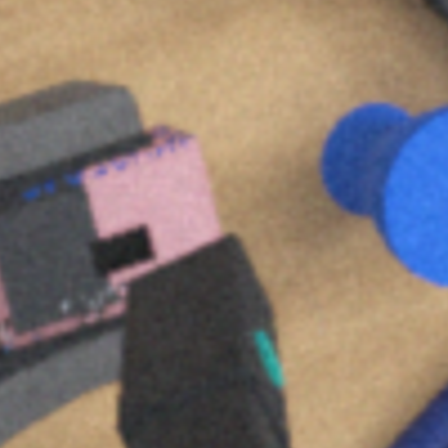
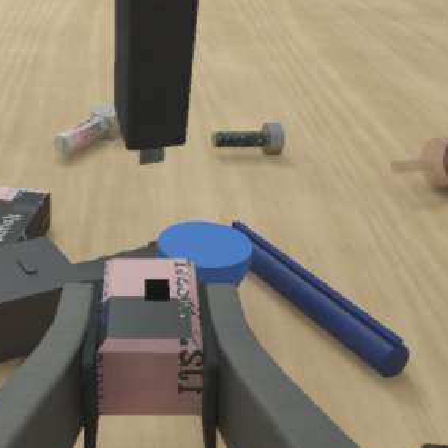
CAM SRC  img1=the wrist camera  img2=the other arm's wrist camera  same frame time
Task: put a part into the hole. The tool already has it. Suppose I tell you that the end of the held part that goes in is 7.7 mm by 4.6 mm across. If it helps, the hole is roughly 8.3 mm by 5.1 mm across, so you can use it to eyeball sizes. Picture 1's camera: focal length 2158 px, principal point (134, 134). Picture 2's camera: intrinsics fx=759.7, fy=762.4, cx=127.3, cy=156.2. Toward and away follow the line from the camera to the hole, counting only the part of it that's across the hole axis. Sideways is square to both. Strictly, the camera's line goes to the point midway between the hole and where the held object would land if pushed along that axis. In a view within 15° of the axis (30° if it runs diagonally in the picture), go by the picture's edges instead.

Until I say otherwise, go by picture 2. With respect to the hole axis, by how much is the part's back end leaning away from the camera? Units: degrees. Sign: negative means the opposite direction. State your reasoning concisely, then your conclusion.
If it were straight, the part would be seen about 68° from end-on
It's seen about 48° from end-on
Its back end leans 68 - 48 = 20° closer to the camera, so its tip points farther from the camera
So: -20
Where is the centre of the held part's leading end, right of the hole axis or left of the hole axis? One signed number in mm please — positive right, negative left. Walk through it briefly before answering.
Tip at (147, 150), hole at (157, 289)
Gap along the axis ≈ 30.2 mm
Pushed straight in, it lands at (148, 289)
Its miss has a component of 9.3 px left
Scale that way ≈ 4.97 px/mm
Offset = 9.3 / 4.97 = 1.9 mm
So: -1.9
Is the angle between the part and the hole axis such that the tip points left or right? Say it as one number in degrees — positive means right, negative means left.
-2
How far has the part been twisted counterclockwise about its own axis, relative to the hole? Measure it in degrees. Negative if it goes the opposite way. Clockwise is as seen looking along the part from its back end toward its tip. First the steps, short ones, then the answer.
Across its tip, its midline runs from (135, 151) to (159, 148)
Matched to the hole, that would run from (135, 149) to (159, 150)
So it's rolled about 12° counterclockwise
So: 12
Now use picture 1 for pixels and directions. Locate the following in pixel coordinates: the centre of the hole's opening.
(122, 251)
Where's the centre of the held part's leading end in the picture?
(199, 279)
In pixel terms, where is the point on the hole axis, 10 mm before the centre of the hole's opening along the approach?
(147, 264)
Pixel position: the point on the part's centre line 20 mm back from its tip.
(201, 337)
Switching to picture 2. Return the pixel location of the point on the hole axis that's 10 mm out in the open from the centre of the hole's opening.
(157, 245)
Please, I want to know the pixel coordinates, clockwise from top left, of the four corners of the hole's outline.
(144, 278), (169, 278), (170, 301), (144, 301)
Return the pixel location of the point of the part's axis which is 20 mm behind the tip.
(151, 62)
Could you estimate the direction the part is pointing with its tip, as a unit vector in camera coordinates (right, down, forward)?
[-0.02, 0.73, 0.68]
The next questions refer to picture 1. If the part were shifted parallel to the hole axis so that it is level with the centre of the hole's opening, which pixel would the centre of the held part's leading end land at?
(119, 237)
